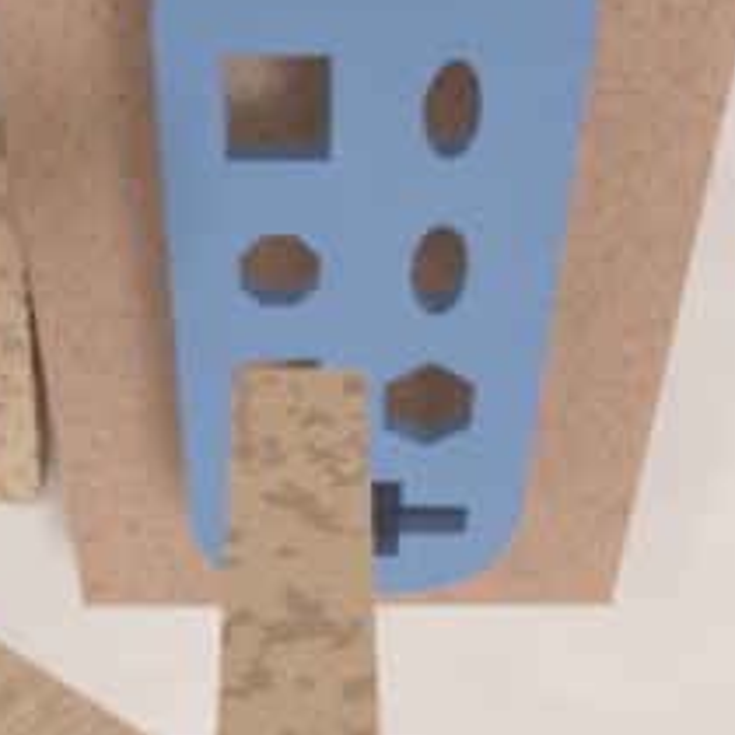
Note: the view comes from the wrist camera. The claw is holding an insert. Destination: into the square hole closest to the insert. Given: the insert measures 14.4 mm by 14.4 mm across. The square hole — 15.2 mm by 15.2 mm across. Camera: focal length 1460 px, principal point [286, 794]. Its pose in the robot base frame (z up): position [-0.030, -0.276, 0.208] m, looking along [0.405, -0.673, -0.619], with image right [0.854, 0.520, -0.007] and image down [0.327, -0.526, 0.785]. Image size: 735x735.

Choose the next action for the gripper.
Move the insert 3.2 mm left. Then guide it straight in.
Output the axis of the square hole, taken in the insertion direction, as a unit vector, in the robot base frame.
[0.00, 0.00, -1.00]
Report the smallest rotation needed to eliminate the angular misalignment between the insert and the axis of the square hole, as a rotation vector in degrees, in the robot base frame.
[0, 0, 0]
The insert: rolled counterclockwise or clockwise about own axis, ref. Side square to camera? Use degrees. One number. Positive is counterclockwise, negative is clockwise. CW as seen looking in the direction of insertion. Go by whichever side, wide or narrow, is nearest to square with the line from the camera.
0
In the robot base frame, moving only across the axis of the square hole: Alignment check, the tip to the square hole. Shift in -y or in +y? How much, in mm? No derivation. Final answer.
1.6 mm -y
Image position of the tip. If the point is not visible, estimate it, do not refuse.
[299, 419]
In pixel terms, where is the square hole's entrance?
[277, 111]
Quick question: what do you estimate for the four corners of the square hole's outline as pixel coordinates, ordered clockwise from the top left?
[222, 57], [331, 57], [329, 161], [226, 162]
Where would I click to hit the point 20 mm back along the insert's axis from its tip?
[298, 538]
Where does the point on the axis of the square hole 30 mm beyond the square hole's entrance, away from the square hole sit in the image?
[274, 224]
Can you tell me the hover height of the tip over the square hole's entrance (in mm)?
70.6
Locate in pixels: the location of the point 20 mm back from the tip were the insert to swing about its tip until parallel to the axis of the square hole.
[298, 538]
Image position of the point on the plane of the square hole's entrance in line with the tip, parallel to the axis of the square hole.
[299, 111]
